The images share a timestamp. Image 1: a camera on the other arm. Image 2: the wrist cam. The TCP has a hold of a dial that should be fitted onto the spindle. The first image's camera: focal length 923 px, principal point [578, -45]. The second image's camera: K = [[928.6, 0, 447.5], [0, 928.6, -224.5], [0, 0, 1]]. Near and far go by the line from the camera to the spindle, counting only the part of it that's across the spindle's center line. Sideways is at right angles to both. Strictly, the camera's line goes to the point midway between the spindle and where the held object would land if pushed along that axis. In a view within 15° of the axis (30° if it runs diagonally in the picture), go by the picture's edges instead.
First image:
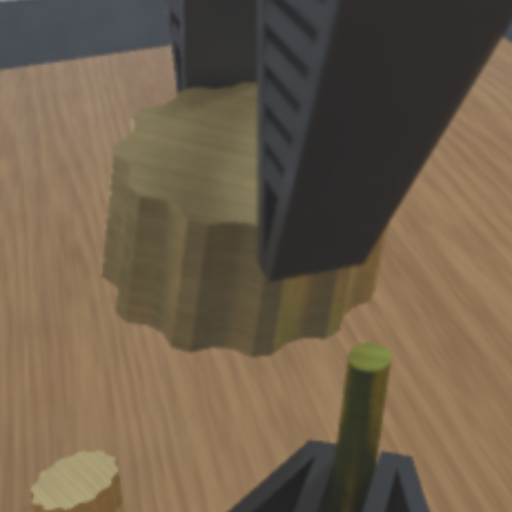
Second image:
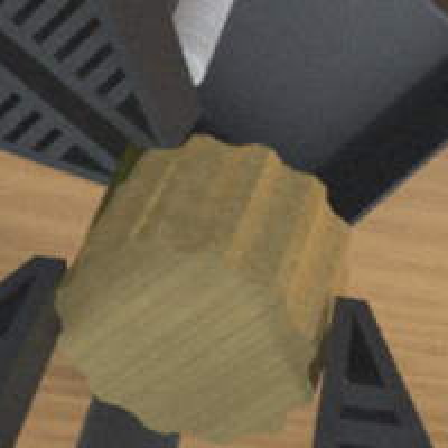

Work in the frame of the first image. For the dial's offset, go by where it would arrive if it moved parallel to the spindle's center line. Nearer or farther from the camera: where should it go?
nearer
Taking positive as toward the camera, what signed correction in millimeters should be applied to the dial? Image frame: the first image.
+14.9 mm
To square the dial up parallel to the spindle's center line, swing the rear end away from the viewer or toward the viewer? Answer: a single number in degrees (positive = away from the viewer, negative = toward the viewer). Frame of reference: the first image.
7
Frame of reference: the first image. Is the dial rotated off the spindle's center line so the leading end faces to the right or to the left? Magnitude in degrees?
3° left
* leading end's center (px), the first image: [248, 261]
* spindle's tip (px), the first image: [369, 356]
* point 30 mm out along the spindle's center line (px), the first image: [400, 136]
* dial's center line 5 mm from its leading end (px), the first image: [252, 230]
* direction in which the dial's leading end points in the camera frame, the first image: [-0.23, 0.93, 0.29]
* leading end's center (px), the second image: [233, 233]
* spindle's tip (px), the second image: [102, 241]
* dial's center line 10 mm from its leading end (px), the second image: [207, 293]
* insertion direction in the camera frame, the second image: [0.02, -0.38, 0.93]
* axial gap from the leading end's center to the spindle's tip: 0.0038 m
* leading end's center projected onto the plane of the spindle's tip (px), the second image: [239, 212]
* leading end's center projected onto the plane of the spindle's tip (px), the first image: [245, 285]
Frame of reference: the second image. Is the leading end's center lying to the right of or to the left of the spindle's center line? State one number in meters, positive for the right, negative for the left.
0.0178
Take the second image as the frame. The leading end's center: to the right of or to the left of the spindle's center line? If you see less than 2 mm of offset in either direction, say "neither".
right
